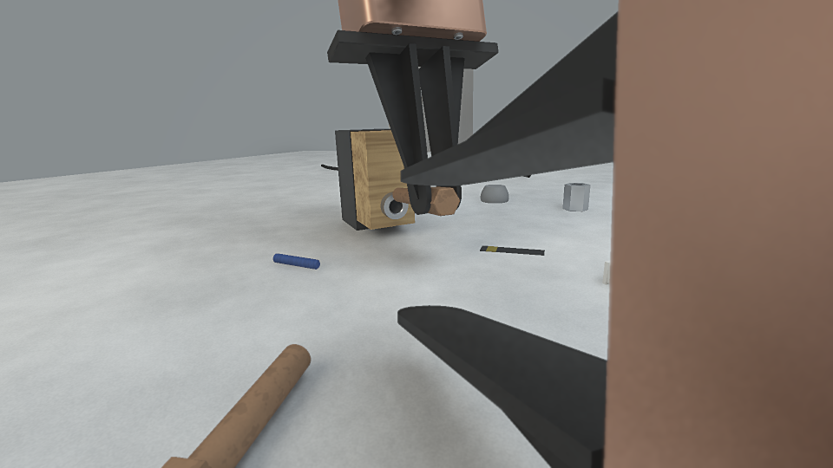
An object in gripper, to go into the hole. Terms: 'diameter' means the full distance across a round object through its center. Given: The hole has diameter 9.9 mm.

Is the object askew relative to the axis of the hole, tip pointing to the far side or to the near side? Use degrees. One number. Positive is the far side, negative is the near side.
4

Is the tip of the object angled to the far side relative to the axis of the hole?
Yes

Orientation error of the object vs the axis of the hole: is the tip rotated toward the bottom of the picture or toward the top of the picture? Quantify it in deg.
4° down

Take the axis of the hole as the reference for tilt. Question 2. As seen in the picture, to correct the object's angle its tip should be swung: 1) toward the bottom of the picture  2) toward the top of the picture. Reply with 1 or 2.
2

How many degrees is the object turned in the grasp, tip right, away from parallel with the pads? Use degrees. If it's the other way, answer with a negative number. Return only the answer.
2

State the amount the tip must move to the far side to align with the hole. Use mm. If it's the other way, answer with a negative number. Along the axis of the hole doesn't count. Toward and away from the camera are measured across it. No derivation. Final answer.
4.5

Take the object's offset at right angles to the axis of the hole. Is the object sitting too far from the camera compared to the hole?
No
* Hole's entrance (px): [396, 206]
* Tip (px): [399, 194]
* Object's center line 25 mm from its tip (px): [414, 196]
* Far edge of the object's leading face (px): [405, 197]
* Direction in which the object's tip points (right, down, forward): [-0.40, -0.15, 0.91]
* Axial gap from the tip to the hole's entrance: 7.0 mm
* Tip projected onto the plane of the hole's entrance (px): [395, 193]
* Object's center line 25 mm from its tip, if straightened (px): [415, 200]
